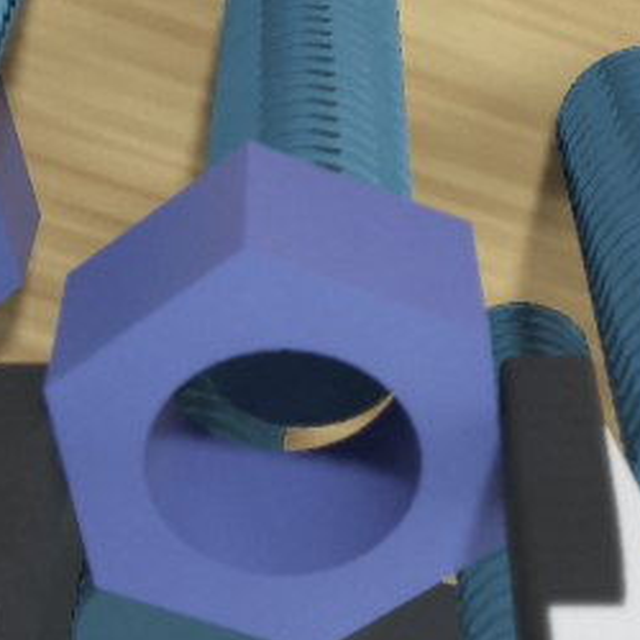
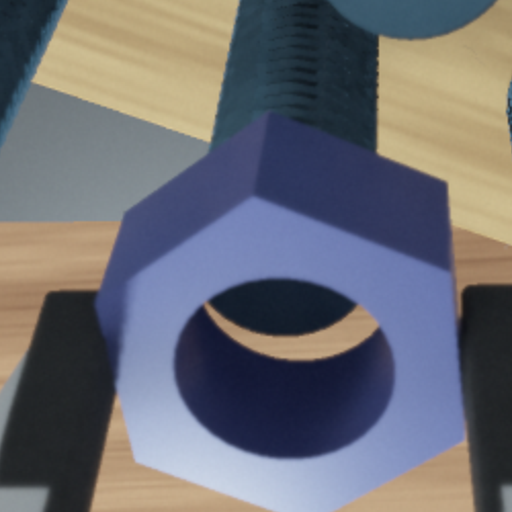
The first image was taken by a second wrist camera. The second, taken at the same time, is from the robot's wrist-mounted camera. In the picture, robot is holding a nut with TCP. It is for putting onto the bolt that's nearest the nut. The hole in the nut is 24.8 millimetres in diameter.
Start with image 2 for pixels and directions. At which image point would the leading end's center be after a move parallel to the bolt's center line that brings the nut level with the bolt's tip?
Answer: (297, 265)
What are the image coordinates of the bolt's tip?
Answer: (281, 262)
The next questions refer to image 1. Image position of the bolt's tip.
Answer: (303, 335)
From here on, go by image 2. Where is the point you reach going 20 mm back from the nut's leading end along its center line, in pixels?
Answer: (283, 370)
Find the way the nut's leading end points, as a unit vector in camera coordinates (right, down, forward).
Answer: [0.10, -0.60, 0.80]
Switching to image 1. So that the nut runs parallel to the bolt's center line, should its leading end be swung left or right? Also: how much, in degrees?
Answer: Right, 1°
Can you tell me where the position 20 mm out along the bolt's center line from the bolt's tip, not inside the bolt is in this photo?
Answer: (300, 451)
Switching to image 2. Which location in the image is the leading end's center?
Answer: (296, 276)
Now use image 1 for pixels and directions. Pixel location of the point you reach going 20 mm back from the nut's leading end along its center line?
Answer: (282, 464)
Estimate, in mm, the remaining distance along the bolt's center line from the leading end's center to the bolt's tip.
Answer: 2.6 mm
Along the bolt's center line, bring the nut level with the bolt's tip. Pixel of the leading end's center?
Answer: (283, 332)
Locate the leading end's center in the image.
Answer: (283, 346)
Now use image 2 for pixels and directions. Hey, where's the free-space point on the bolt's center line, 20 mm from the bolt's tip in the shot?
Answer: (271, 354)
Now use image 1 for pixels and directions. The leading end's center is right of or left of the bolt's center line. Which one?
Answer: Left
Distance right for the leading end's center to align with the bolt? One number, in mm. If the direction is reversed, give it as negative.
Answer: 2.0
